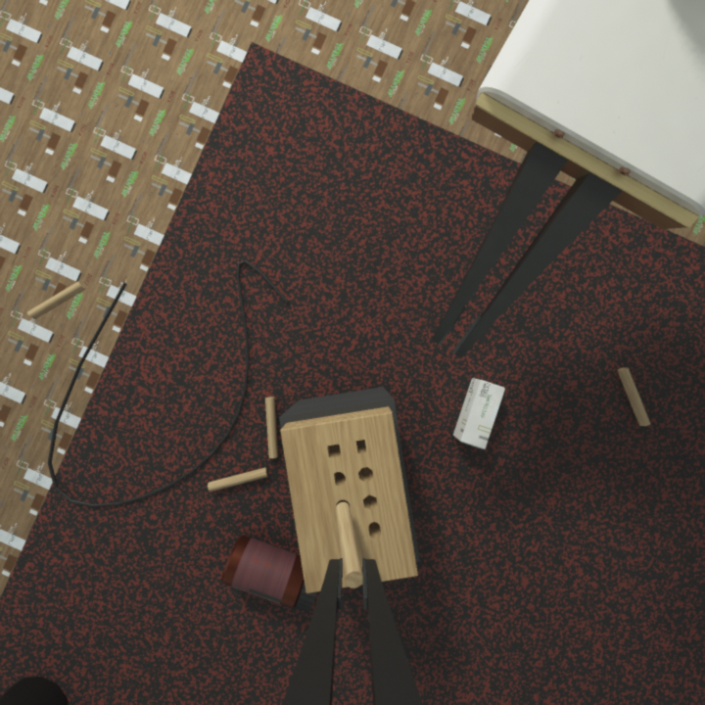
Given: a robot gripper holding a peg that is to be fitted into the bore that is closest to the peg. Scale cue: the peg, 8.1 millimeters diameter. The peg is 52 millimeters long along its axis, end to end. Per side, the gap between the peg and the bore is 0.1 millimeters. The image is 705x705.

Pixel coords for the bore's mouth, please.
[343, 506]
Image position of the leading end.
[342, 508]
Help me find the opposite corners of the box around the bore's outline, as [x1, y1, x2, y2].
[336, 499, 350, 513]
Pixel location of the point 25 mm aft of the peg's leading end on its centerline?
[347, 537]
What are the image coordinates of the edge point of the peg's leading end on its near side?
[343, 502]
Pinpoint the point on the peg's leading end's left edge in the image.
[335, 508]
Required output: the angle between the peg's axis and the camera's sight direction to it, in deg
33
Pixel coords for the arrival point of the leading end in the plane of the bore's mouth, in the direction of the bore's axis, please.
[343, 502]
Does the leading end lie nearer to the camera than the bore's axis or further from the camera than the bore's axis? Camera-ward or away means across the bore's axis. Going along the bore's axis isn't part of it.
nearer
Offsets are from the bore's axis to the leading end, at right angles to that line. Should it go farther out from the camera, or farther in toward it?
Farther out from the camera, 2.6 mm.
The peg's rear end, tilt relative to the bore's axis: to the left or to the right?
right
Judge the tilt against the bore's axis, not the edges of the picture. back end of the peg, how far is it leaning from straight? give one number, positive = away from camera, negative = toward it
+8°
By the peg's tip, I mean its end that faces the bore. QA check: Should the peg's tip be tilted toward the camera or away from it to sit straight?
The tip should be tilted 8° away from the camera.
